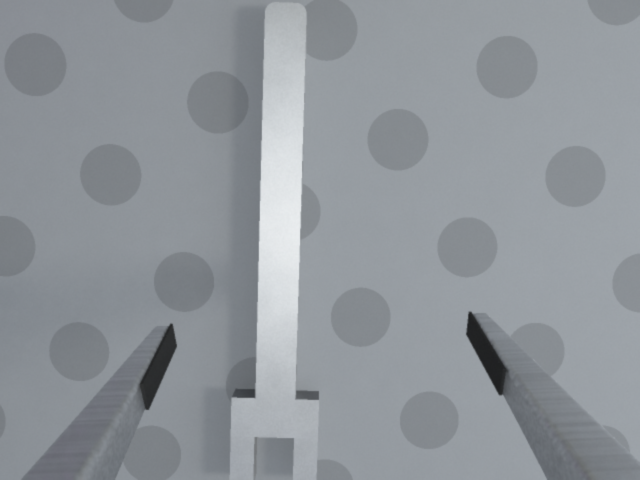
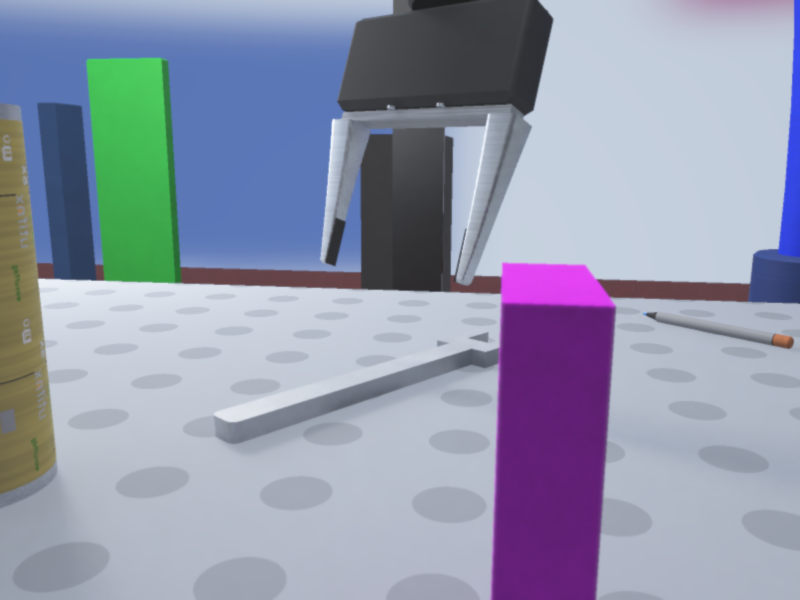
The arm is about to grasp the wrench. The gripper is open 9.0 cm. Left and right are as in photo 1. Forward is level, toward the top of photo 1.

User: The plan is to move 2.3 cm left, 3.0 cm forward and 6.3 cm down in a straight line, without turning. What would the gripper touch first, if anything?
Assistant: The table
